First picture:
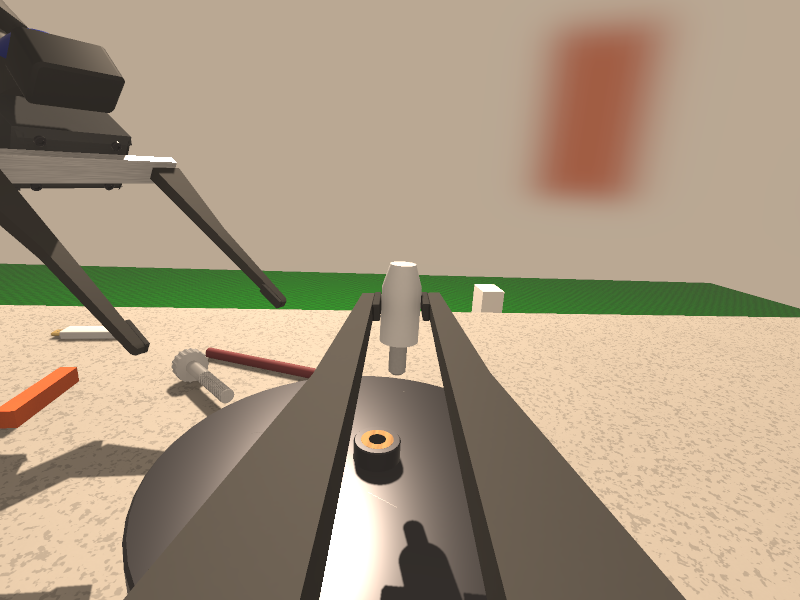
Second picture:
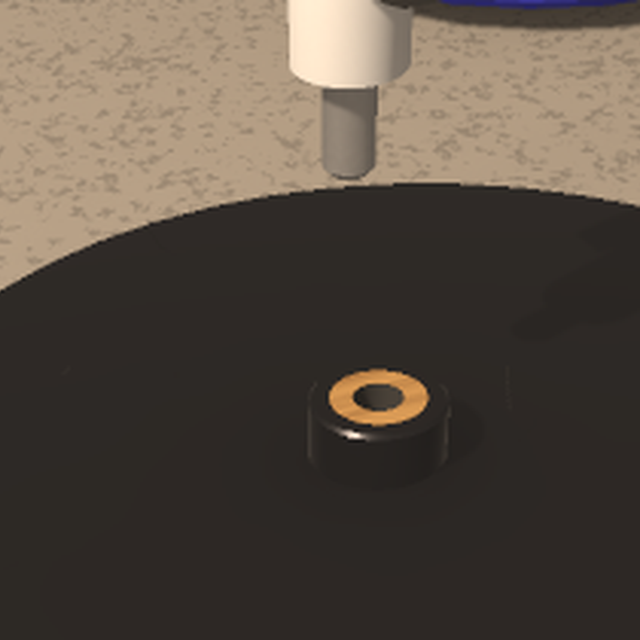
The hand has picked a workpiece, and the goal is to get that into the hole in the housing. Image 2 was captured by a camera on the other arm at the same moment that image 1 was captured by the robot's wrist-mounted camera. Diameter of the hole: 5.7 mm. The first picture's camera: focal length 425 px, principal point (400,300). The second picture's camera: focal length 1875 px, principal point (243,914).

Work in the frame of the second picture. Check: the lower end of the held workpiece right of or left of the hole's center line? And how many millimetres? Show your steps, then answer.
Leading end at (349,171), hole at (378,397)
Gap along the axis ≈ 23.7 mm
Pushed straight in, it lands at (346,378)
Its miss has a component of 32.5 px left
Scale that way ≈ 9.07 px/mm
Offset = 32.5 / 9.07 = 3.6 mm
Answer: left, 3.6 mm
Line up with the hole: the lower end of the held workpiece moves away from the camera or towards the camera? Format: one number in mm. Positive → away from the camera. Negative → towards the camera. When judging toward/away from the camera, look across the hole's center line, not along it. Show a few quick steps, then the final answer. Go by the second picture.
The second picture: leading end at (349,171), hole at (378,397)
The first picture: leading end at (396,372), hole at (377,439)
Let g be the gap along the axis, d the offset away from the second picture's camera, and s the offset to the right in the second picture
s ≈ -3.6 mm
In the second picture it looks 22.1 mm out along the axis: 0.85 g + 0.53 d + 0.01 s = 22.1
In the first picture it looks 20.2 mm out along the axis: 0.83 g - 0.31 d - 0.46 s = 20.2
Solving: g = 23.7 mm, d = 3.7 mm
Answer: -3.7
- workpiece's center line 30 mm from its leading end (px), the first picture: (402,280)
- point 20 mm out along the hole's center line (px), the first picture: (379,384)
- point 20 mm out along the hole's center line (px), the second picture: (383,224)
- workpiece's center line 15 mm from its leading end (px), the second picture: (350,20)
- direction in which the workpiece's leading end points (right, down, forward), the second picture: [0.03, 0.68, 0.73]
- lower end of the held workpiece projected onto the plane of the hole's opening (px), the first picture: (393,438)
